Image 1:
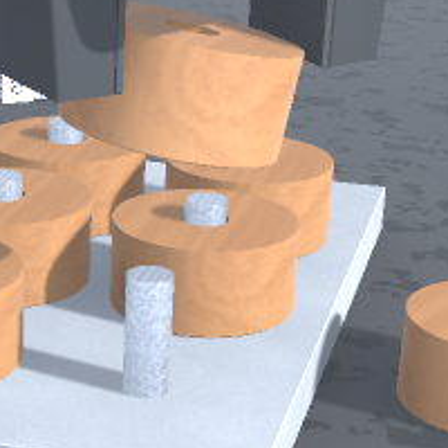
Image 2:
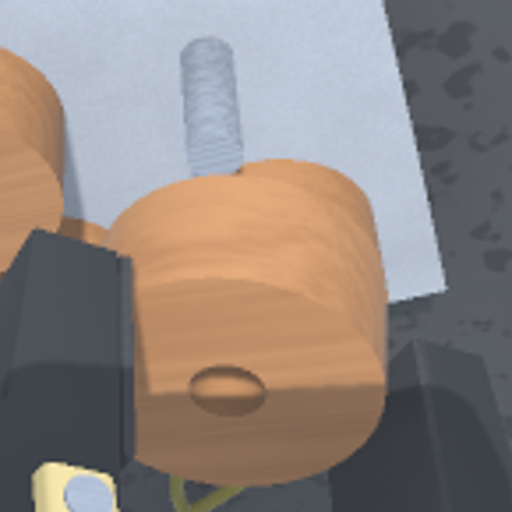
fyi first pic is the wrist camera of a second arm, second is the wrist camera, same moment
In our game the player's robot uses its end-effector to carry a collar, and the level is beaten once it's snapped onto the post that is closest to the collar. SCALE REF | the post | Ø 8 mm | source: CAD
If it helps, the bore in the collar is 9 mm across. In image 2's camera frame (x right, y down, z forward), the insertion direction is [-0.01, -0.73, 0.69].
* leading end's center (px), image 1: (167,134)
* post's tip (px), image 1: (150,274)
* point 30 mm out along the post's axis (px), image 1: (157,99)
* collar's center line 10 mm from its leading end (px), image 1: (181,73)
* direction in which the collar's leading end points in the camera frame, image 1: [-0.19, 0.92, 0.34]
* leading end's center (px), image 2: (240,286)
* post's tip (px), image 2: (215,158)
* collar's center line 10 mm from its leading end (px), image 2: (233,345)
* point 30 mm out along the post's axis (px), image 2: (229,332)
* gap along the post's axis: 2.51 cm
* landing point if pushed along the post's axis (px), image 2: (227,142)
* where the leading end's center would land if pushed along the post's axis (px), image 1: (160,280)

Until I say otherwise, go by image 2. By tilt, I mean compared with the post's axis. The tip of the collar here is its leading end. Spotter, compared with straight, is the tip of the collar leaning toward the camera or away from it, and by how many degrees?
Away from the camera, 7.6°

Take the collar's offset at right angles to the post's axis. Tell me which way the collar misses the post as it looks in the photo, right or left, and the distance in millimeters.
Right, 1.8 millimeters

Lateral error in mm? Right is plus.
1.8 mm

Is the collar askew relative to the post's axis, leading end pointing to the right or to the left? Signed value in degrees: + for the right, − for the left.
+8.3

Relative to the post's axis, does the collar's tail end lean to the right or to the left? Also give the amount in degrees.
left, 8.3°

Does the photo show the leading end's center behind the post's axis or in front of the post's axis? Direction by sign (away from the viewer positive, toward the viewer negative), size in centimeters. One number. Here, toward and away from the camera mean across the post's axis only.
-0.29

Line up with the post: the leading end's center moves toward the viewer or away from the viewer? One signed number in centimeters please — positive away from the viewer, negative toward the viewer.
+0.29

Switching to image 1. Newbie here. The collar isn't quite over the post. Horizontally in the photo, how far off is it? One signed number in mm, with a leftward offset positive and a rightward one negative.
-1.8 mm

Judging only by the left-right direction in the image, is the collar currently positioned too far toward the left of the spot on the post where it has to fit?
No
